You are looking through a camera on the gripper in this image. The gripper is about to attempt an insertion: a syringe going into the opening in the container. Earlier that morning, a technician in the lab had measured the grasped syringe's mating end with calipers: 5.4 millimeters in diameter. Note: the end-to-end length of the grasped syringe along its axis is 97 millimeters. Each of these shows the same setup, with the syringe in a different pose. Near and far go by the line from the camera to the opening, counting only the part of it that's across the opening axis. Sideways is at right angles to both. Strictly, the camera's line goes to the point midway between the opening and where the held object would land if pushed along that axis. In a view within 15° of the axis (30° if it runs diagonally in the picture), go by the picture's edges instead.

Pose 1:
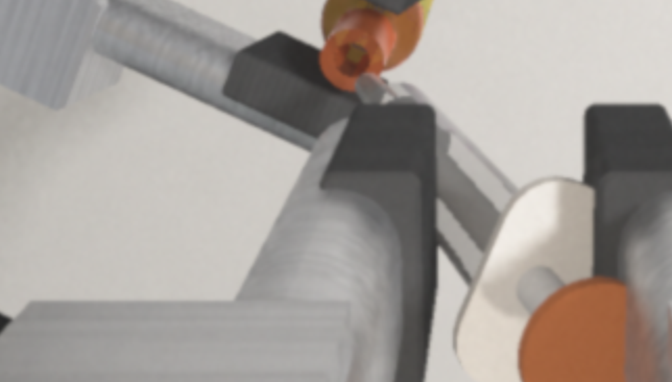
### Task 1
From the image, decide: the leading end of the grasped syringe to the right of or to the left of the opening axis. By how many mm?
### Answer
4.3 mm right

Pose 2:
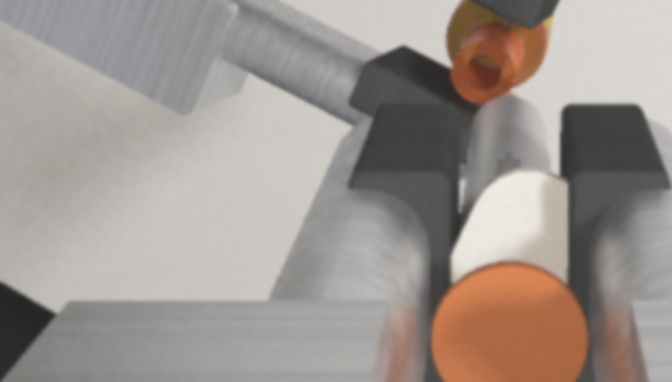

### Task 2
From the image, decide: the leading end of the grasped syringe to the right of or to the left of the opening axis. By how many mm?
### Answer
4.6 mm right

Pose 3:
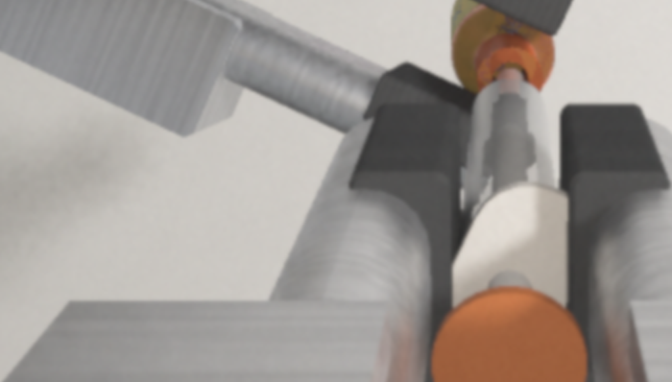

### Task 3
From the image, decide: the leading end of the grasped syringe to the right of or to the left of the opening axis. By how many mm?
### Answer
0.1 mm left

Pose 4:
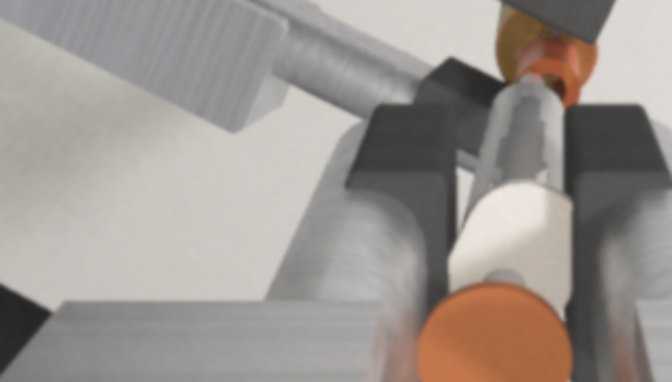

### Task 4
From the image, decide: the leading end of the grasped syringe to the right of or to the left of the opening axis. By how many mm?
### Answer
2.8 mm left

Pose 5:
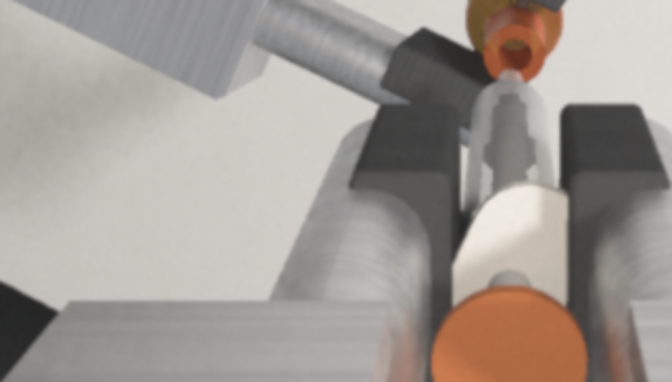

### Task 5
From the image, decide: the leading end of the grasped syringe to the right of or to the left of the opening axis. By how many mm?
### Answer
0.9 mm left

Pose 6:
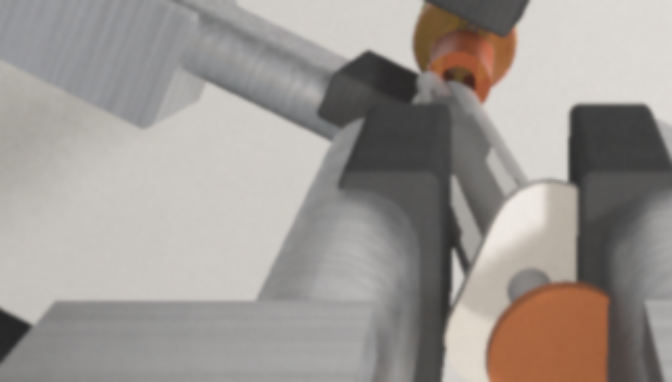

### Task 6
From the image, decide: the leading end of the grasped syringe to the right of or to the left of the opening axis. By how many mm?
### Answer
4.6 mm left

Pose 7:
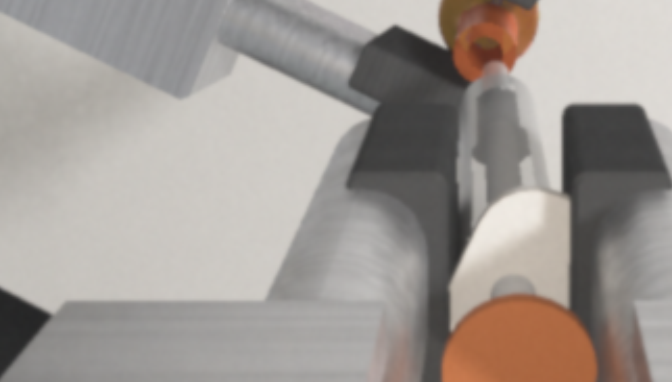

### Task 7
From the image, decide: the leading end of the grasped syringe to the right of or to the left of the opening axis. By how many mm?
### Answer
1.8 mm right

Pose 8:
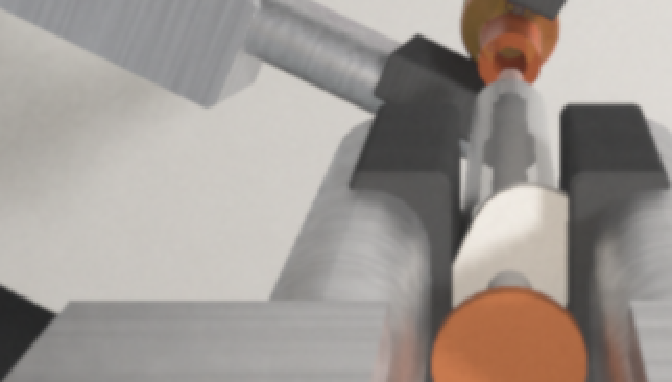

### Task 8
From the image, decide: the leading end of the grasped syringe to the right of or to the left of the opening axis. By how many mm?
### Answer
0.0 mm
